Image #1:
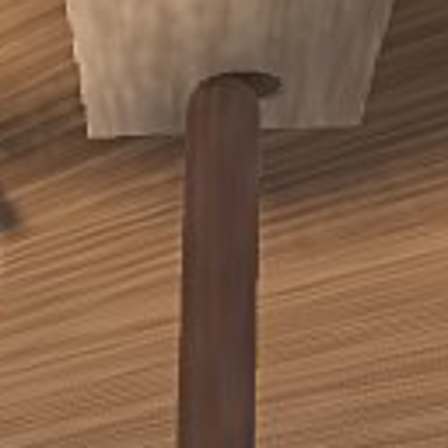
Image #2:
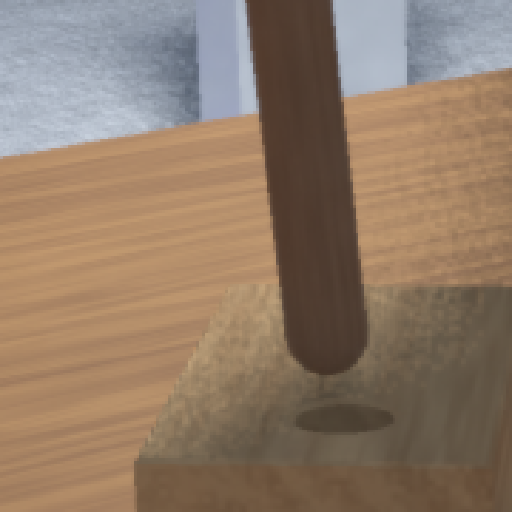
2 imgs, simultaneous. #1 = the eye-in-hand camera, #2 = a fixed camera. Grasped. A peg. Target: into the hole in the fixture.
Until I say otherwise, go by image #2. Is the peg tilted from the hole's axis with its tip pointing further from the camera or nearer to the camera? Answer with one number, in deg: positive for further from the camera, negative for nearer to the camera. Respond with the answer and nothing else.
-1.1
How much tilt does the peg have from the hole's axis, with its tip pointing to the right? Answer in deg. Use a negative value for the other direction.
4.6
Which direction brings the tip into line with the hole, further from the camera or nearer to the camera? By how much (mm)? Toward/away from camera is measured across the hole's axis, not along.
6.6 mm nearer
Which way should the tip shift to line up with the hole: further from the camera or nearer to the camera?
Nearer
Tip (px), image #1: [224, 80]
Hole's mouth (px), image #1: [239, 90]
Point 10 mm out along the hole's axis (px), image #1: [246, 179]
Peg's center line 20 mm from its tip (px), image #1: [219, 271]
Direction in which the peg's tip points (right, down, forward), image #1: [0.03, -1.00, 0.08]
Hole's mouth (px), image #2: [343, 415]
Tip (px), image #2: [331, 372]
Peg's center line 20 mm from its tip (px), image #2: [305, 149]
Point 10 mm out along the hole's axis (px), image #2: [340, 303]
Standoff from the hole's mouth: 1.7 mm
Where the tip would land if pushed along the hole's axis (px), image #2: [332, 390]
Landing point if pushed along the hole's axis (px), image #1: [223, 65]
